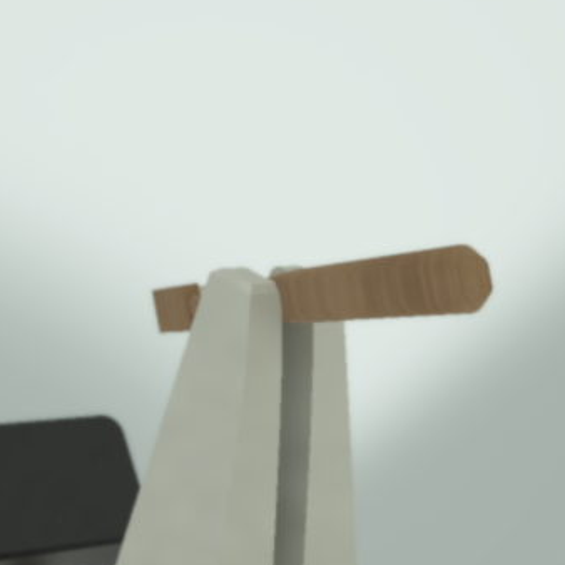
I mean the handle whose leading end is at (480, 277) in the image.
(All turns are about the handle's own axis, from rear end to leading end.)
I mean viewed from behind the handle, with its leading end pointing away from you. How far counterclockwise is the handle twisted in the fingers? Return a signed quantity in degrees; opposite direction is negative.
-8
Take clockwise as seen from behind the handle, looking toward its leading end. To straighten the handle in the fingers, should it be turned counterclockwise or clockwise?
Counterclockwise
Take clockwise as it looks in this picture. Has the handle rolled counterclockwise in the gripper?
Yes
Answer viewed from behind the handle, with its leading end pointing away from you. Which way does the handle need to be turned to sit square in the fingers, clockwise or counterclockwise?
Counterclockwise
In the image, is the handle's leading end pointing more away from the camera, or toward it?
Toward
